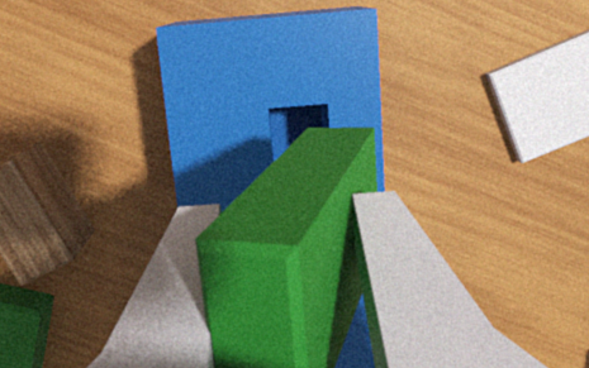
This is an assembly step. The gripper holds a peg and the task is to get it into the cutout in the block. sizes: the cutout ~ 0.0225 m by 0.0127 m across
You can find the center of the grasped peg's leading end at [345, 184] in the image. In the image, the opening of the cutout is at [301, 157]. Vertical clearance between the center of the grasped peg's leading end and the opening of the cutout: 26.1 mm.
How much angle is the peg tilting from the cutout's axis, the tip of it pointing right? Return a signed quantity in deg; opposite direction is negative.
19
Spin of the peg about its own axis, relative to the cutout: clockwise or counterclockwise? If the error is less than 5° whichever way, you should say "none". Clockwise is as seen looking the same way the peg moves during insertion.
none
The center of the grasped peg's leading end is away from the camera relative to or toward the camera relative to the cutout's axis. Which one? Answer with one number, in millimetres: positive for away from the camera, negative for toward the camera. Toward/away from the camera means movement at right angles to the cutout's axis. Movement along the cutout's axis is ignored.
-0.2
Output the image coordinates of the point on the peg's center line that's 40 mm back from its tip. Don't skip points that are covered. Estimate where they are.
[272, 304]
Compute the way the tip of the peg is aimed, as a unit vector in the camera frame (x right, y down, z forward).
[0.33, -0.26, 0.91]
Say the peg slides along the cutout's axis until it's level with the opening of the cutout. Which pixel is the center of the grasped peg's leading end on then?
[331, 147]
